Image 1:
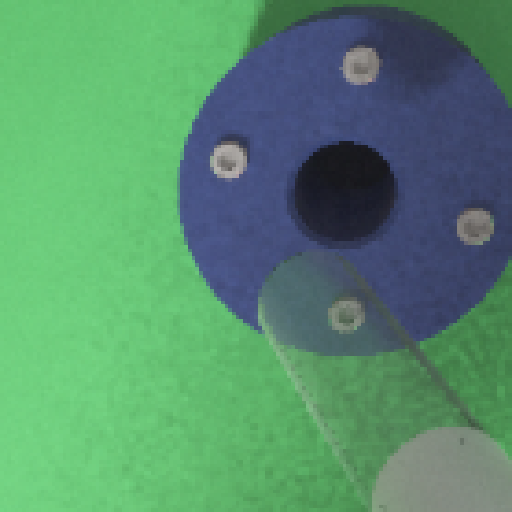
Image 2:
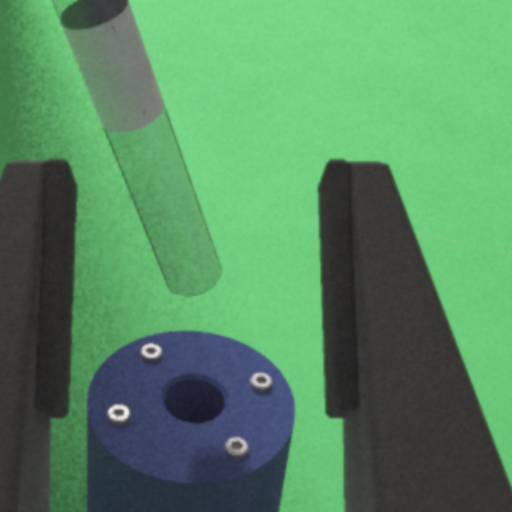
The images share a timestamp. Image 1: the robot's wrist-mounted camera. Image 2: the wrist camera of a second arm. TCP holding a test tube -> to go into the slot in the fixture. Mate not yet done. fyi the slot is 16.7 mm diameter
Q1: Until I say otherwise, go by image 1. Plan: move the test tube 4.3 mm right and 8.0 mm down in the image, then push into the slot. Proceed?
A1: Not yet. That move goes the wrong way. Tilt the test tube's tail end 17° left and 9° up in the image, pivoting on its tip. Shift the test tube 4.3 mm right and 8.0 mm up in the image. Then guide it straight in.
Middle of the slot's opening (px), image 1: (344, 192)
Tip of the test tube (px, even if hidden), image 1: (308, 299)
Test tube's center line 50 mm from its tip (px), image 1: (430, 474)
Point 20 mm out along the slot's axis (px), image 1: (339, 217)
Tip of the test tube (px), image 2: (194, 277)
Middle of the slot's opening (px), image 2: (194, 397)
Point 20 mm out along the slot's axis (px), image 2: (199, 343)
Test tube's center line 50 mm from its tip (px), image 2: (137, 124)
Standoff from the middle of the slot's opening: 34.9 mm
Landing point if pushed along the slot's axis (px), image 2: (187, 374)
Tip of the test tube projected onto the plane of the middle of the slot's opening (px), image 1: (322, 243)
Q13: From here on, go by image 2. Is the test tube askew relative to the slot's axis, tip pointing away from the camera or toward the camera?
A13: Away
